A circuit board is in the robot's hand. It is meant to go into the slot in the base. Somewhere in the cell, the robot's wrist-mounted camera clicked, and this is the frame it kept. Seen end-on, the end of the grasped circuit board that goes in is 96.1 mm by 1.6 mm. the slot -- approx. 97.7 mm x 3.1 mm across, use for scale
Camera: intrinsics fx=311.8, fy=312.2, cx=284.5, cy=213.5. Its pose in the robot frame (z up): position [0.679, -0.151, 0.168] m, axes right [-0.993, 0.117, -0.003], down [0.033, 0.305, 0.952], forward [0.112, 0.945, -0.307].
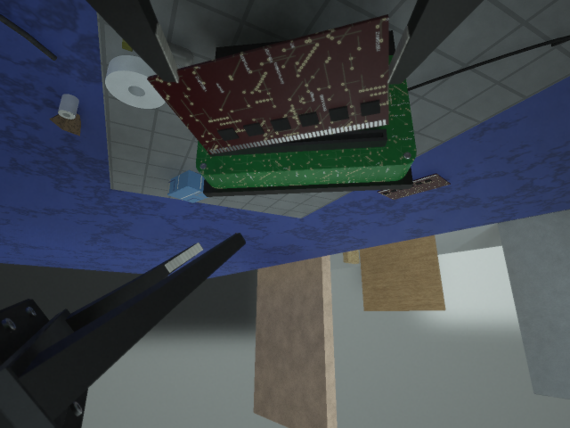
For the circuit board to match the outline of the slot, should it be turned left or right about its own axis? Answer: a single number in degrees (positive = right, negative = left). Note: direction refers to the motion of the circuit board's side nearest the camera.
0
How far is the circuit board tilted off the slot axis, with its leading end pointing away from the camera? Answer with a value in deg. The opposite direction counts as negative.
-10
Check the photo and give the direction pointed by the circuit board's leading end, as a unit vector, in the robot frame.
[-0.17, 0.97, 0.14]
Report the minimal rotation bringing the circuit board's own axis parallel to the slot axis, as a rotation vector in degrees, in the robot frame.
[-8, 0, -10]
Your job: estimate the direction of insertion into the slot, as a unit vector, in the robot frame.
[0.00, 1.00, 0.00]
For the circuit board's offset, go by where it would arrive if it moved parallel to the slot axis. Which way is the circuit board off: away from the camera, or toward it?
toward
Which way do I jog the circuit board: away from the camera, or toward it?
away
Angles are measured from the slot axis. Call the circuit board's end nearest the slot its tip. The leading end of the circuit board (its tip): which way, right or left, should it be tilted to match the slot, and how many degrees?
Left, 9°
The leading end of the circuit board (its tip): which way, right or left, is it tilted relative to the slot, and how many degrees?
Right, 9°
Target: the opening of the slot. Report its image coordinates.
(293, 140)
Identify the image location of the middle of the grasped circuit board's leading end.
(292, 139)
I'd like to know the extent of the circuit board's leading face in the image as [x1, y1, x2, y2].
[213, 123, 383, 154]
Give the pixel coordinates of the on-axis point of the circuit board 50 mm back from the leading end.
(257, 57)
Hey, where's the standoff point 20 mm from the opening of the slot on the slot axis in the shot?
(290, 118)
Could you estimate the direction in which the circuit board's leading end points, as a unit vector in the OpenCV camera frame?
[0.29, 0.43, 0.86]
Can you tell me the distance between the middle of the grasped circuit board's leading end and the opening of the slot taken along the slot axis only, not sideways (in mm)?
11 mm
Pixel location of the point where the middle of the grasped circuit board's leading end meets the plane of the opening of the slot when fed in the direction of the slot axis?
(294, 150)
